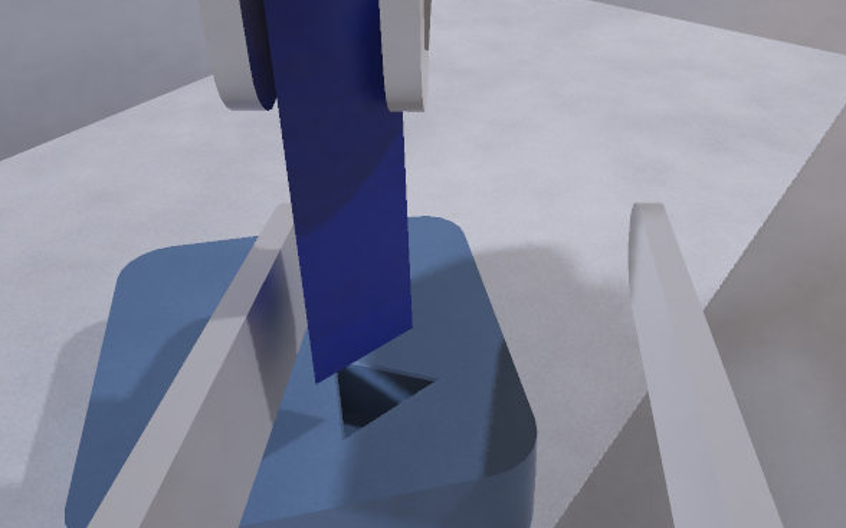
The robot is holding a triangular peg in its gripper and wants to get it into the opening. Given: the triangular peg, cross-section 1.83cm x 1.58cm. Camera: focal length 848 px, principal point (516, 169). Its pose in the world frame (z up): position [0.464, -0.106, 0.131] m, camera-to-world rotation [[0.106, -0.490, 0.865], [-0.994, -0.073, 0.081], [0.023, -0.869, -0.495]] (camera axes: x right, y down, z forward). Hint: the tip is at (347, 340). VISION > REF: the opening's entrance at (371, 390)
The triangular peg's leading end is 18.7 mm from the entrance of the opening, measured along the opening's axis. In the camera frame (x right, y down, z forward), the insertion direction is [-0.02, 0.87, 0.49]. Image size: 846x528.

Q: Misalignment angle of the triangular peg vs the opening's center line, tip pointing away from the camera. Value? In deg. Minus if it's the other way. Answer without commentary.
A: 3
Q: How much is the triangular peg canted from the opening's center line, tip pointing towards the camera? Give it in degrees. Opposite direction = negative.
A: -3
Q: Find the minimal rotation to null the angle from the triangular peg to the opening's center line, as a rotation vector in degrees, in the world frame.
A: [-1, 3, 0]
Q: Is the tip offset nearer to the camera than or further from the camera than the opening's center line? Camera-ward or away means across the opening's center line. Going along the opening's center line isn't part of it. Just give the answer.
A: nearer
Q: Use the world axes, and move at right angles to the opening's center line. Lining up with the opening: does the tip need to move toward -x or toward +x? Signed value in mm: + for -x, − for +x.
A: -8.3
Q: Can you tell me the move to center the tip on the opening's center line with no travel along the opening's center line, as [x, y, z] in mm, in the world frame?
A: [8.3, -0.7, 0.0]
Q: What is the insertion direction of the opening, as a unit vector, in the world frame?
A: [0.00, 0.00, -1.00]
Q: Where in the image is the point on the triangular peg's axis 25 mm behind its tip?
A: (334, 213)
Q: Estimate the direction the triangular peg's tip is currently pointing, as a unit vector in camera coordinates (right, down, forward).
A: [-0.03, 0.84, 0.54]
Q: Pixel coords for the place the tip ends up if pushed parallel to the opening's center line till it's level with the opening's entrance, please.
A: (355, 424)
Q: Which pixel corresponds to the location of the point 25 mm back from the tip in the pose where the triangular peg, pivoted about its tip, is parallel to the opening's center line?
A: (334, 208)
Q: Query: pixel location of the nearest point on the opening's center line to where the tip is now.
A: (365, 308)
